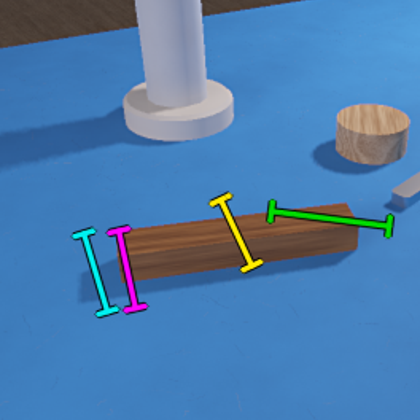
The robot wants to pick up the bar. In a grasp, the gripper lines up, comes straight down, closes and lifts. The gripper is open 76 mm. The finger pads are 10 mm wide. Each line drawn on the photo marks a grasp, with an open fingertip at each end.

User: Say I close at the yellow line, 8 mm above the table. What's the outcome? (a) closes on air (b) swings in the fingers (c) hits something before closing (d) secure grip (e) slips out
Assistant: d
